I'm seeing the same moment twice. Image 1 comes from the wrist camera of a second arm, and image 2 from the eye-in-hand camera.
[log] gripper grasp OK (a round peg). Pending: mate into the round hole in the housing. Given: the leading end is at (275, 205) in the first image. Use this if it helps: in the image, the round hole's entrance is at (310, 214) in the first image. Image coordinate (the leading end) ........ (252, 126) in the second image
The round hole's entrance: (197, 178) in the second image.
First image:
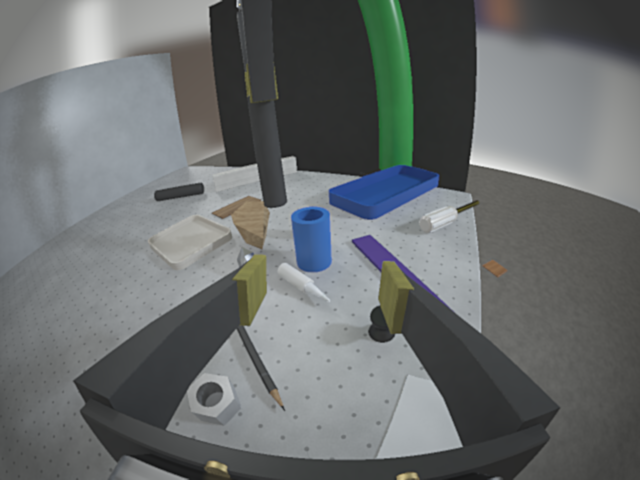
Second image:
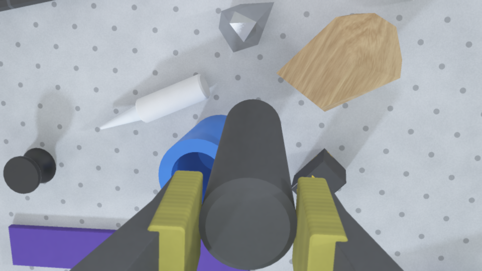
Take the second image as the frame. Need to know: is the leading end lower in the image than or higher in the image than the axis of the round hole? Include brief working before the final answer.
Leading end at (252, 126), round hole at (197, 178)
Gap along the axis ≈ 6.0 mm
Pushed straight in, it lands at (254, 123)
Its miss has a component of 57.4 px toward the top of the picture
Scale that way ≈ 2.01 px/mm
Offset = 57.4 / 2.01 = 28.6 mm
=> higher
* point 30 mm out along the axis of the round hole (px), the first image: (308, 186)
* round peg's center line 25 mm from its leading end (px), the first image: (272, 182)
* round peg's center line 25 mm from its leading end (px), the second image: (252, 139)
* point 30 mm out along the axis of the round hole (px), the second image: (180, 198)
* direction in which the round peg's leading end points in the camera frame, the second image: [0.03, -0.24, 0.97]
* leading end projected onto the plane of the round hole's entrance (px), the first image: (276, 210)
